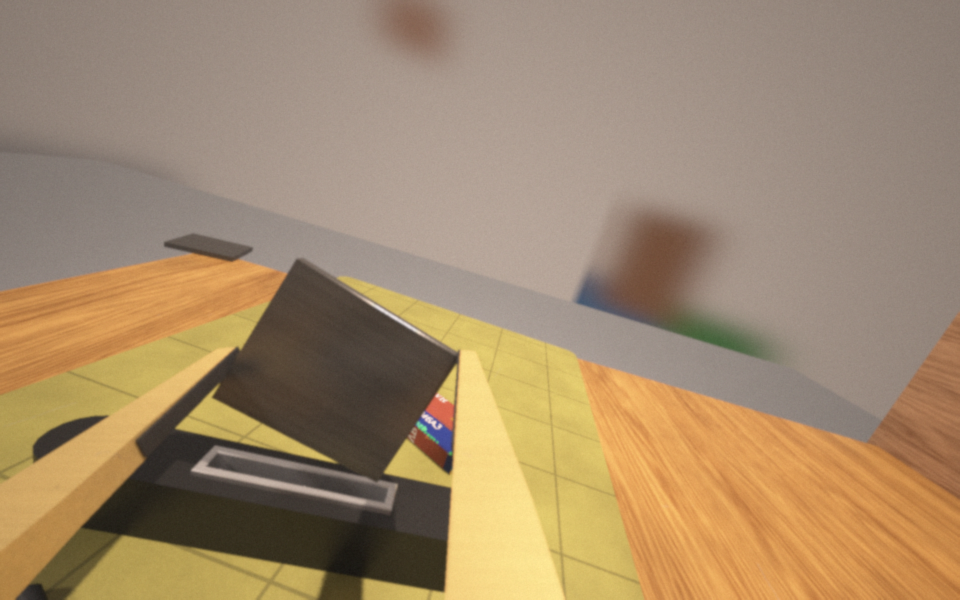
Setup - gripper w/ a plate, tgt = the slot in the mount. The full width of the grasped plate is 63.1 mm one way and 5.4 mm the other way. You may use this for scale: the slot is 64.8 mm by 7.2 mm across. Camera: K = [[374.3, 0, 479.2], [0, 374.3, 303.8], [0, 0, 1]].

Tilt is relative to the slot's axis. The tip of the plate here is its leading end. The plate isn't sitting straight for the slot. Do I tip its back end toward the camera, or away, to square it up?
Toward
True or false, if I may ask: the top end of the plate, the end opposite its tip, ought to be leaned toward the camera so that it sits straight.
True
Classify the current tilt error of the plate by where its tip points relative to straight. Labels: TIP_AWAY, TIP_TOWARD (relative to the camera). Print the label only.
TIP_TOWARD
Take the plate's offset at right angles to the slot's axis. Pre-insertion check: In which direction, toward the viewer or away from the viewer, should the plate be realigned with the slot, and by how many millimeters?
Away from the viewer, 1.4 mm
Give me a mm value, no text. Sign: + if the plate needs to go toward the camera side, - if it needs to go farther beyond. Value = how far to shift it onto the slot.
-1.4
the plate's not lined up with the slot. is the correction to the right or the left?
to the right
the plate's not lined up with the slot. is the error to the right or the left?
to the left
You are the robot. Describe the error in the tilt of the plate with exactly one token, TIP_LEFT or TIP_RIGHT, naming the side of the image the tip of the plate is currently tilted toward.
TIP_LEFT
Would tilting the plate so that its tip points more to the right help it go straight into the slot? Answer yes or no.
yes
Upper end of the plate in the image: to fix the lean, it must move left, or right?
left
